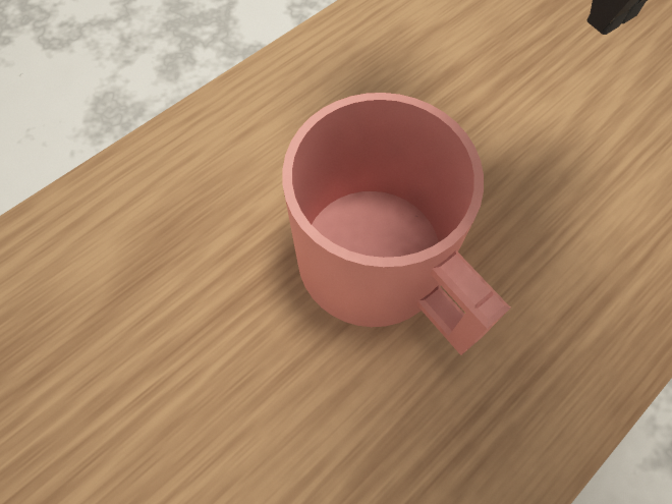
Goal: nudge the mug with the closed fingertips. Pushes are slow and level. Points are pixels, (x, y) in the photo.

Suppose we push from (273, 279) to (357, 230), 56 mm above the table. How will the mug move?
It slides along with almost no turn.
